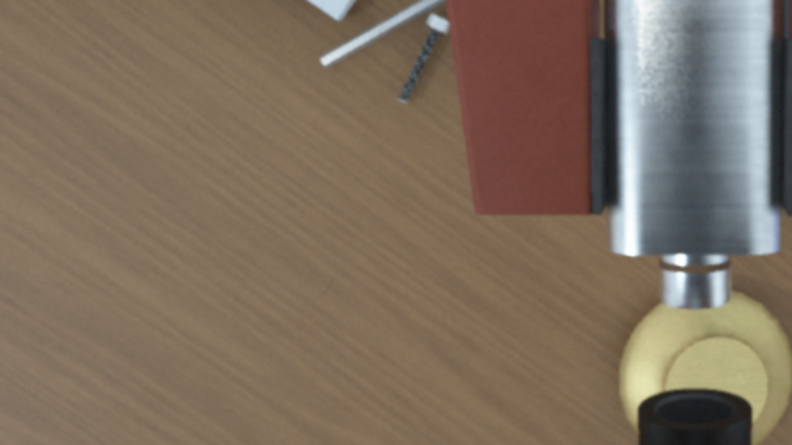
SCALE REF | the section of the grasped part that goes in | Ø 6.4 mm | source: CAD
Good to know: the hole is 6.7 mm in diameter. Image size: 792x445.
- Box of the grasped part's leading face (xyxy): [659, 291, 730, 309]
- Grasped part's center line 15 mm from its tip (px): (694, 131)
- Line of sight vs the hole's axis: 69.2°
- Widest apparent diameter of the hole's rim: 75 px
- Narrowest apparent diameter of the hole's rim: 27 px
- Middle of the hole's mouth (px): (695, 407)
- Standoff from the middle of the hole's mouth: 10 mm
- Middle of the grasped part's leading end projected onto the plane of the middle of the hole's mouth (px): (695, 407)
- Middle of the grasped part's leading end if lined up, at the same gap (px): (695, 300)
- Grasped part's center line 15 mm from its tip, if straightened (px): (695, 131)
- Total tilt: 0.2°
